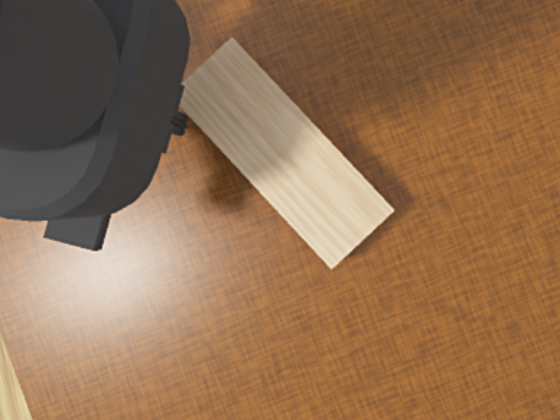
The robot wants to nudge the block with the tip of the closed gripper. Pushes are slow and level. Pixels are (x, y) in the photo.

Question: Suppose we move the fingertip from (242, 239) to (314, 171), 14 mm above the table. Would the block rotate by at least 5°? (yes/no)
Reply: yes
